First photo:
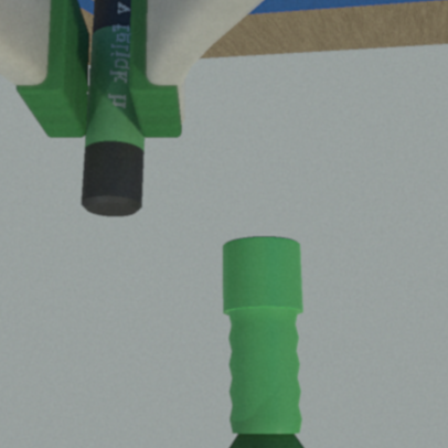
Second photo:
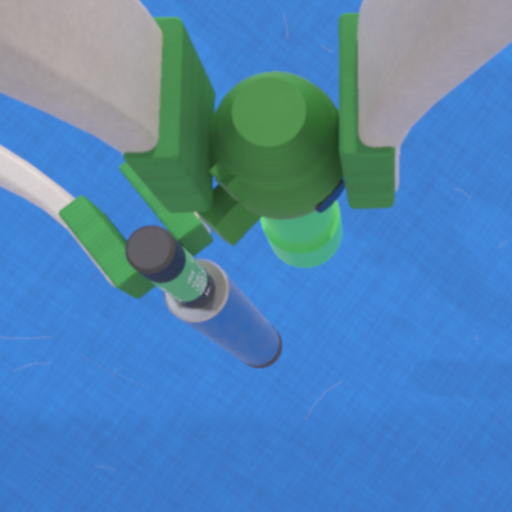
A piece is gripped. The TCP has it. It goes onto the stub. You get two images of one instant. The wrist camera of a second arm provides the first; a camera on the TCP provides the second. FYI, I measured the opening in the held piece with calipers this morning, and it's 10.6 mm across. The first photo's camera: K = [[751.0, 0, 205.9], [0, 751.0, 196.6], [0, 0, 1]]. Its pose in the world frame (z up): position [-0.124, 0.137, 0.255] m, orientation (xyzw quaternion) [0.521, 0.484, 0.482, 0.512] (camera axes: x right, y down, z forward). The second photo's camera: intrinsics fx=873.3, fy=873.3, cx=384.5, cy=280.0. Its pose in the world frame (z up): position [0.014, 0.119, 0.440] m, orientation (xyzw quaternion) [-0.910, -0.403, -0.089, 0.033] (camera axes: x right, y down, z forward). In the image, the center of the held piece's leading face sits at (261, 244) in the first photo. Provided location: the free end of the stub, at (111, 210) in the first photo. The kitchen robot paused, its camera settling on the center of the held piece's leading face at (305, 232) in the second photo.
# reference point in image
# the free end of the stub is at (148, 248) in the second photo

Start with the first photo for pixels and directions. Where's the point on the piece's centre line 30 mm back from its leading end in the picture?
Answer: (265, 407)

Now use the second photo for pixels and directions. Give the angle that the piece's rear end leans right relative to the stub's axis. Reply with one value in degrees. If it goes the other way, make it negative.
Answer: +1

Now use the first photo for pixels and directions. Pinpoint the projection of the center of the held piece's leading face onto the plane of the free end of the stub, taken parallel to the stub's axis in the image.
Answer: (261, 238)

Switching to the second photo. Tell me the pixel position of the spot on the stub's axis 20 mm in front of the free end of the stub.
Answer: (118, 221)

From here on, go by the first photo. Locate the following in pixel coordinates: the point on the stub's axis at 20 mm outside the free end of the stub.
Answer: (105, 329)

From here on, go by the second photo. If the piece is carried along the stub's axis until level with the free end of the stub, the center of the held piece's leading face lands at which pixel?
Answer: (306, 234)

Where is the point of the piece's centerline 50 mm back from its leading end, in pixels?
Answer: (278, 144)

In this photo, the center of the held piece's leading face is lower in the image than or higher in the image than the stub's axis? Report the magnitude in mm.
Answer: higher, 2.9 mm

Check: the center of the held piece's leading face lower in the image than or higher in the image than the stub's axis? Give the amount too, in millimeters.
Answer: higher, 2.9 mm

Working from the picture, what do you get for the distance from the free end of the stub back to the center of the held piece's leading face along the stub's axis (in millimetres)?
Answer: 1.3 mm

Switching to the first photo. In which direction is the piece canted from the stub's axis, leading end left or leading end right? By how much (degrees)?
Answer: left, 1 deg
